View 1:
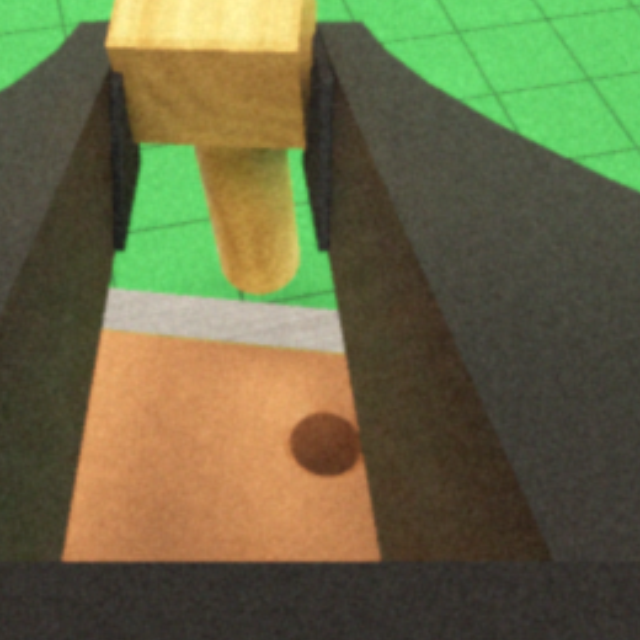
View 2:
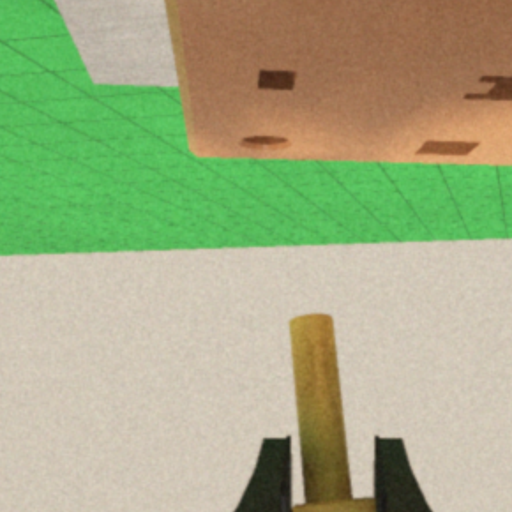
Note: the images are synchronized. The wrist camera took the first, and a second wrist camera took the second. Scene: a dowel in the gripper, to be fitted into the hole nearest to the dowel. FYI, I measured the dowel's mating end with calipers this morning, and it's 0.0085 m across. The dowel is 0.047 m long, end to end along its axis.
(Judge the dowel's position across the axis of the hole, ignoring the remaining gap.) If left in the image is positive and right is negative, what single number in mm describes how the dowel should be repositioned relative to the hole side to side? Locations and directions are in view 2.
+9.0 mm
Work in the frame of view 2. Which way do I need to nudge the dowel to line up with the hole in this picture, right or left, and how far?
Left, 9.0 mm
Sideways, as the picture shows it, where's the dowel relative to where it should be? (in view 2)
Too far right
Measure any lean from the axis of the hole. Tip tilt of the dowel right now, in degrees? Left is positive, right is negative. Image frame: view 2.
+5°
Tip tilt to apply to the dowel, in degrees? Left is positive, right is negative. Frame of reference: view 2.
-5°
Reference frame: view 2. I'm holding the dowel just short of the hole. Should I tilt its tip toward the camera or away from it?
Toward the camera.
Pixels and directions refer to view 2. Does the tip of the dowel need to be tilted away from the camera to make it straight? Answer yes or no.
no
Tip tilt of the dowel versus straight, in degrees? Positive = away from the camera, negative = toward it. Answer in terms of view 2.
+14°
